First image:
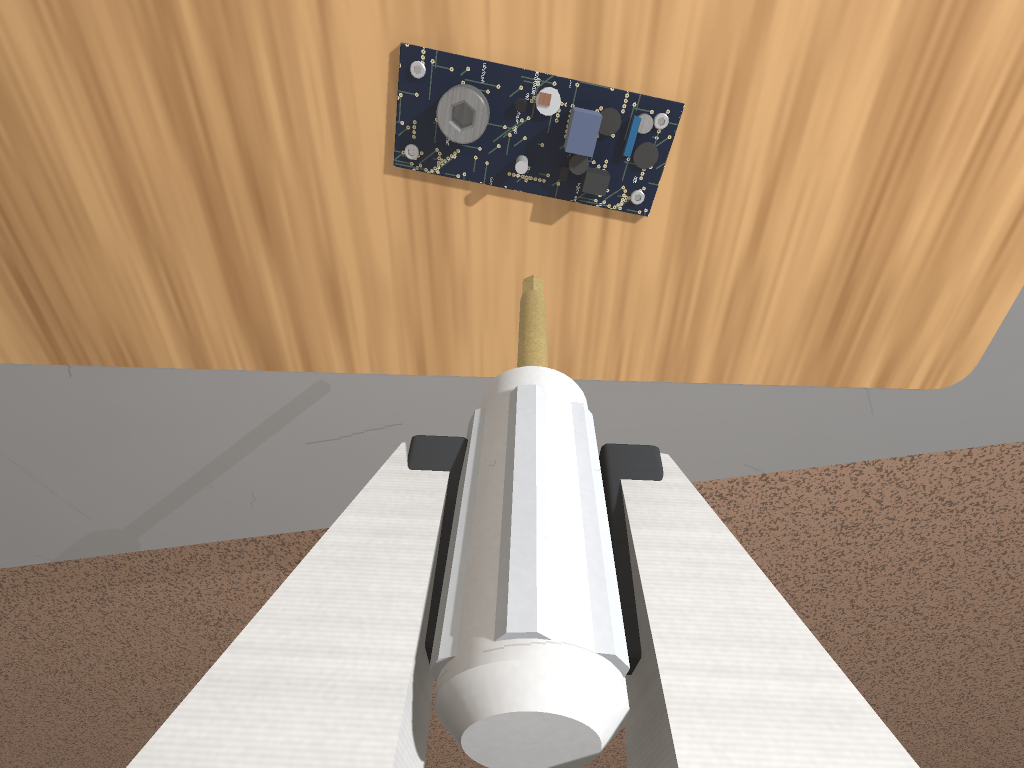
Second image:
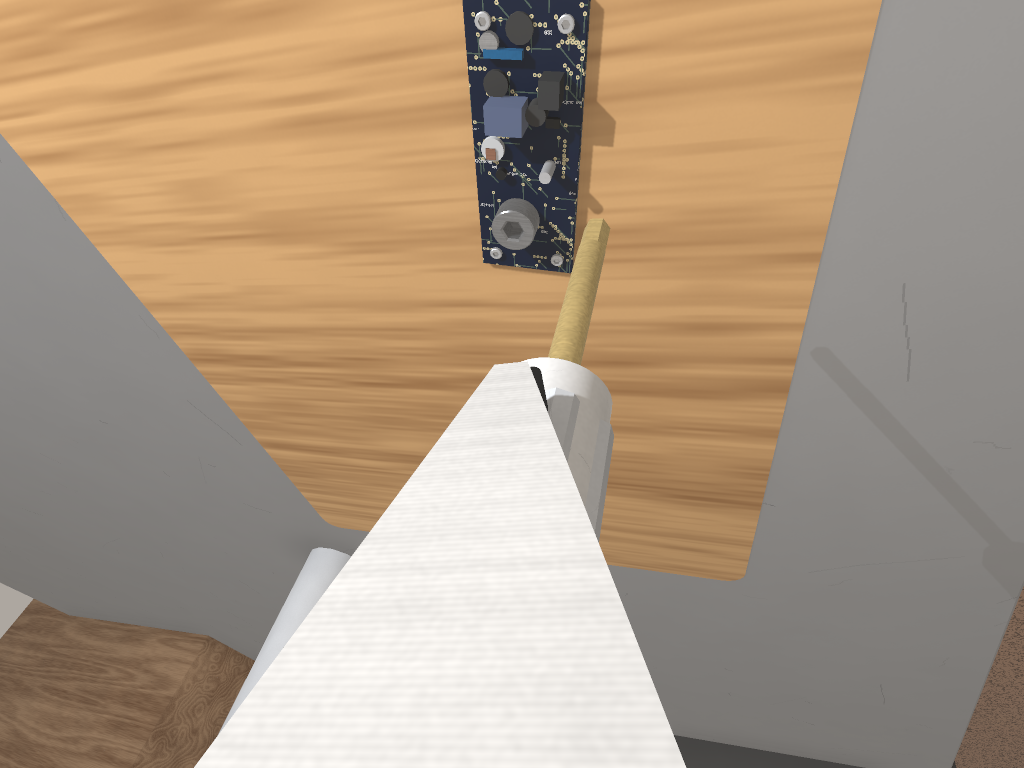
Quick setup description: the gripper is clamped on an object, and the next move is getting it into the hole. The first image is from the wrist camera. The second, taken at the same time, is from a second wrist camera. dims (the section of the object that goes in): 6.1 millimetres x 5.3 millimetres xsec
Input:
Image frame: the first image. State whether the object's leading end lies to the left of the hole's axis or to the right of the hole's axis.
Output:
Right

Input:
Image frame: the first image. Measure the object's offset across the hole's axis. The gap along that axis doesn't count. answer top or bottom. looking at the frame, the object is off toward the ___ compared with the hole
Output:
bottom

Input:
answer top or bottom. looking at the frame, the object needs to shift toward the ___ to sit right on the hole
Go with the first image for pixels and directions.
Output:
top

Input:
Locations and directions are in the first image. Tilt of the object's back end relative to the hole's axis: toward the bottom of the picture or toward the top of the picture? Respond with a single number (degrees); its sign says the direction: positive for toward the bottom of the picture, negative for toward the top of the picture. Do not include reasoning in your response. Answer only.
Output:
0

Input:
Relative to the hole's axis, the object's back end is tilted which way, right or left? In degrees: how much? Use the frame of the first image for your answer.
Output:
0°
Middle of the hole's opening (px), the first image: [462, 116]
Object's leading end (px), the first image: [532, 285]
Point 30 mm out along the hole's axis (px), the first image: [447, 135]
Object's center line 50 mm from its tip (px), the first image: [532, 396]
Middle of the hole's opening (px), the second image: [512, 231]
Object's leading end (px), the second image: [597, 227]
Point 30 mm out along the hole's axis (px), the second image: [488, 286]
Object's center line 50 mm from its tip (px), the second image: [560, 378]
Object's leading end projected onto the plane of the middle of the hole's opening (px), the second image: [614, 159]
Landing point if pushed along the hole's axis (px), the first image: [533, 237]

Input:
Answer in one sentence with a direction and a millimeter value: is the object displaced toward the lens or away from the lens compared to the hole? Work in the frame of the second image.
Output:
It is displaced 34 mm toward the lens.

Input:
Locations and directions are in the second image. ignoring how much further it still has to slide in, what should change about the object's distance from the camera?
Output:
make it farther
